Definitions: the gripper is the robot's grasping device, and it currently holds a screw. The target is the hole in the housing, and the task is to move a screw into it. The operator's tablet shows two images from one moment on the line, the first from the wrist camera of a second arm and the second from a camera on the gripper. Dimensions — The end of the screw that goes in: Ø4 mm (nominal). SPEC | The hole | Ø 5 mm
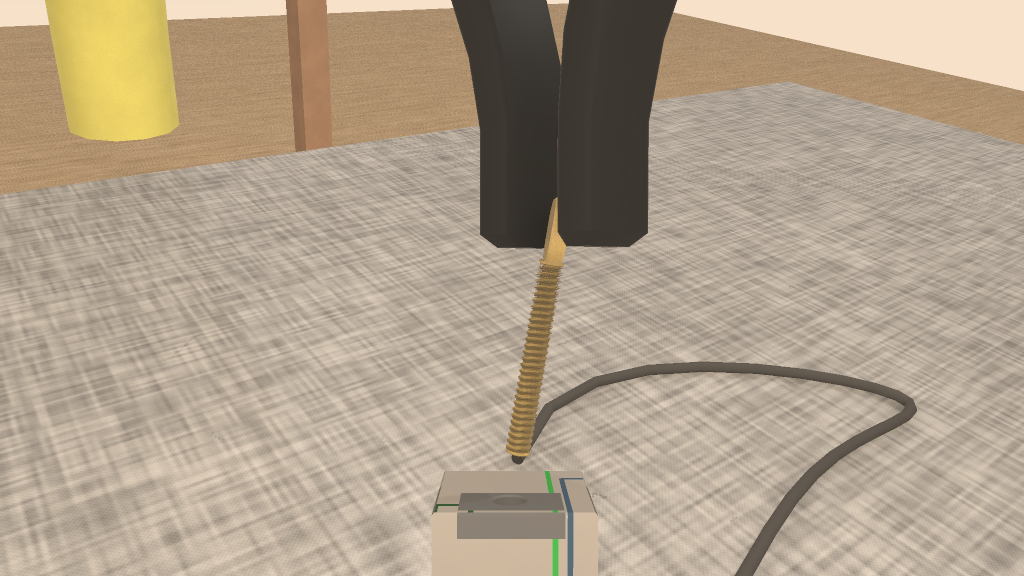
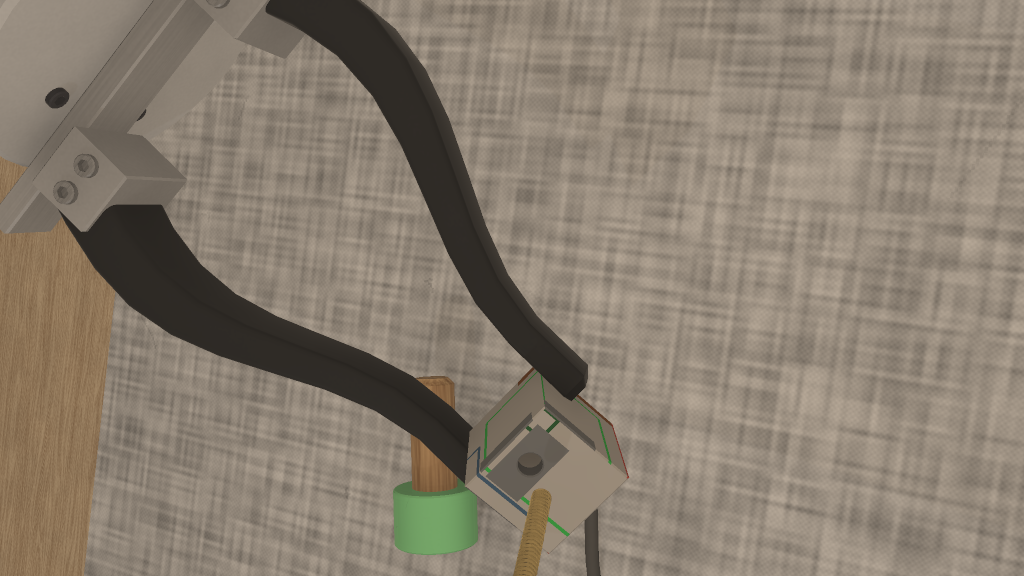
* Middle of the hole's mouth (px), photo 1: (509, 499)
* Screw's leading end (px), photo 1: (517, 452)
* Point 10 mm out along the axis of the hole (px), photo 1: (510, 433)
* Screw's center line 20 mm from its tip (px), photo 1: (540, 326)
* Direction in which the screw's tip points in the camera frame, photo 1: [-0.17, 0.98, 0.10]
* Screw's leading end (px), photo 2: (541, 496)
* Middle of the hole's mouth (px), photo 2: (530, 465)
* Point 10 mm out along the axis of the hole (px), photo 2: (532, 490)
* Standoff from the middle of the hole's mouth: 6.2 mm
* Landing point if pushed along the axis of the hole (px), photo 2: (540, 480)
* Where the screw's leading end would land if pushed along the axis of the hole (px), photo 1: (517, 492)

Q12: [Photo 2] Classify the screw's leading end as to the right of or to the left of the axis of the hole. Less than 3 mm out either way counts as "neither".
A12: neither

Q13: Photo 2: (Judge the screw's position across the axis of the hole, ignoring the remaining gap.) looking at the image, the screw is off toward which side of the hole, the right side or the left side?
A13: the right side

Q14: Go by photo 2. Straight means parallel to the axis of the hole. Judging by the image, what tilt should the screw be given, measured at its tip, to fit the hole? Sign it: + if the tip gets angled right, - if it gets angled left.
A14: -10°

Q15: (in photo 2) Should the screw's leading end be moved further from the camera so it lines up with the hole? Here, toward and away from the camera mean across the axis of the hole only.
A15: No

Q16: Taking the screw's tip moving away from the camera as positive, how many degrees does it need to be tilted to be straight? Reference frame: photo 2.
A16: 4°

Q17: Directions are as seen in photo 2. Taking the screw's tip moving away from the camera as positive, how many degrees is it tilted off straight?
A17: -4°
